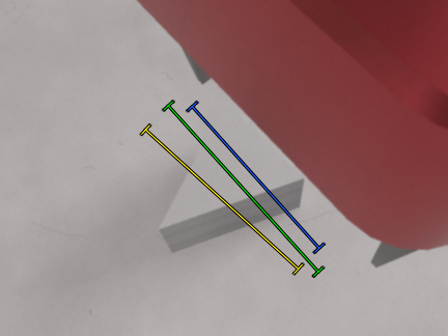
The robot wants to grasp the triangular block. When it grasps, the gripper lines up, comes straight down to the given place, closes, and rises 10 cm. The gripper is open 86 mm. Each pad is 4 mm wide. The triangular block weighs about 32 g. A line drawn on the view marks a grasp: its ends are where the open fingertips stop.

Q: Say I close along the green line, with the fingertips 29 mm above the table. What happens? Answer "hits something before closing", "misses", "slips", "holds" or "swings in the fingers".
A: holds
